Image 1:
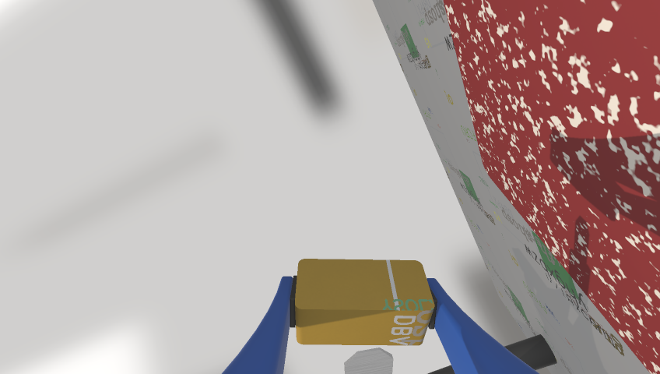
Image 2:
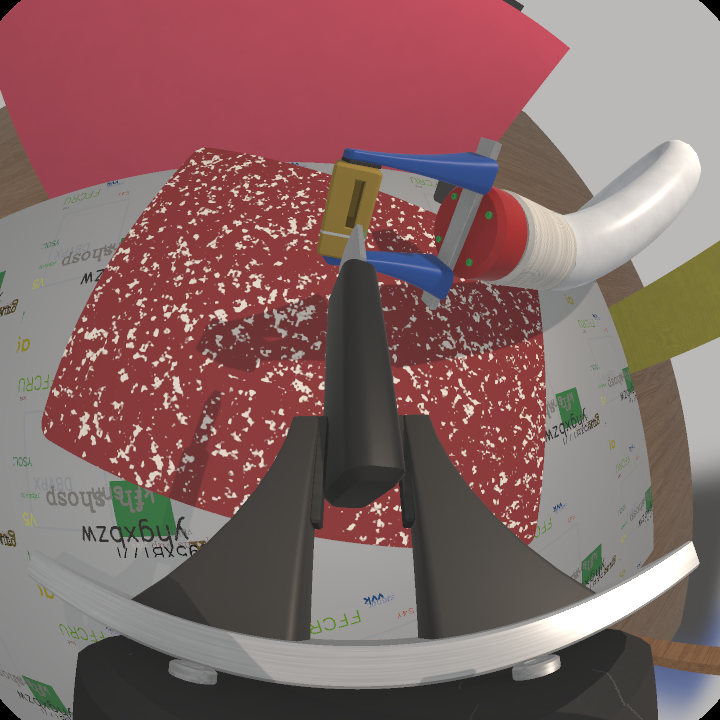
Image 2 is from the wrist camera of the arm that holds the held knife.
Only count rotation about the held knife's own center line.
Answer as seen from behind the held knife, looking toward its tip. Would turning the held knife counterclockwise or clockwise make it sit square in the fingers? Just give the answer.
Counterclockwise
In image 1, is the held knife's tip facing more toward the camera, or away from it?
Toward
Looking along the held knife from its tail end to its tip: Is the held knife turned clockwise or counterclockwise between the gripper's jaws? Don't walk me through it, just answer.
Clockwise
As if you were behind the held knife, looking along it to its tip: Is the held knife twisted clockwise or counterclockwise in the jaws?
Clockwise
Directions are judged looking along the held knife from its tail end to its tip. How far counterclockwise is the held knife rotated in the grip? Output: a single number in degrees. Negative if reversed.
-22
